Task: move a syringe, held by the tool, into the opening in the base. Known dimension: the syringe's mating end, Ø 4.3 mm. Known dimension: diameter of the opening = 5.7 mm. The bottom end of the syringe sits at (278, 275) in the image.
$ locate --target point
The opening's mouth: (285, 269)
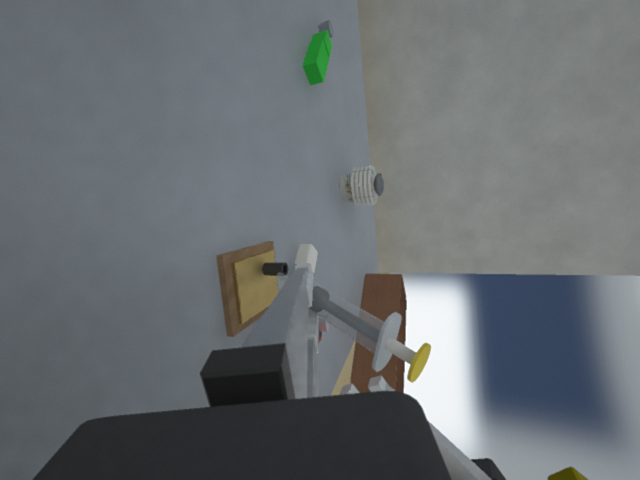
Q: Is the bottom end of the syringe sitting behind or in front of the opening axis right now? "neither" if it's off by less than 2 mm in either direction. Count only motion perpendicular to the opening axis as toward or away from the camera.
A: in front
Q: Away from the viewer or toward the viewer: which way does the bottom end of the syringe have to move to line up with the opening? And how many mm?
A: away, 8.9 mm
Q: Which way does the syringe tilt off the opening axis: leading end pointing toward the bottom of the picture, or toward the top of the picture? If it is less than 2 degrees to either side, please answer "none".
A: up
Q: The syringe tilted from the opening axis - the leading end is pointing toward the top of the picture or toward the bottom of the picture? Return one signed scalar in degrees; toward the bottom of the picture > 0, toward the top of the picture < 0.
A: -21
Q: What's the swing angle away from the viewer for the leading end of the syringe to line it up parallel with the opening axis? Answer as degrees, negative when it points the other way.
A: -17
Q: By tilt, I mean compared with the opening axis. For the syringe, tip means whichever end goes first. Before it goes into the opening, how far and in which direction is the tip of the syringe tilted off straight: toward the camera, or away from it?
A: 17° away from the camera
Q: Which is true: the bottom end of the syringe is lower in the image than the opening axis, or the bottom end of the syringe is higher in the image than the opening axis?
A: lower
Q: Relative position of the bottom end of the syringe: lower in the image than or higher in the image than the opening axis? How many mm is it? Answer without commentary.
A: lower, 3.8 mm
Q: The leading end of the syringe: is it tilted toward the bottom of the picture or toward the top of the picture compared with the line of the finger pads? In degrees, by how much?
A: up, 10 degrees
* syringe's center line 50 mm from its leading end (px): (341, 314)
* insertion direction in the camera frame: [-0.93, 0.03, 0.38]
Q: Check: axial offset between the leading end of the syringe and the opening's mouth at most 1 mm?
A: yes
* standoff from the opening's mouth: 1.0 mm
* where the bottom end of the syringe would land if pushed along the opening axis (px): (277, 275)
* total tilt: 27 degrees
